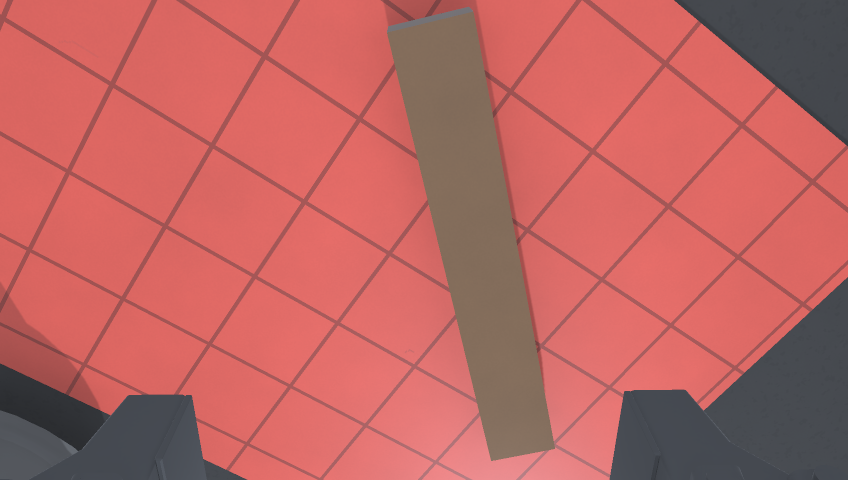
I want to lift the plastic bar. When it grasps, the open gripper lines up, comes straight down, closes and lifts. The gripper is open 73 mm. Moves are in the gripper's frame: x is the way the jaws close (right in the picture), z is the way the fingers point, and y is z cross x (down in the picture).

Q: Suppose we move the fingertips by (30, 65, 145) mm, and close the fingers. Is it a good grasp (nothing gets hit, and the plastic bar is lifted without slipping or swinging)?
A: Yes

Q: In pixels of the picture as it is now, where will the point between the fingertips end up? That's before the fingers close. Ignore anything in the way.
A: (479, 321)

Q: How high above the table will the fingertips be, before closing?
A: 8 mm
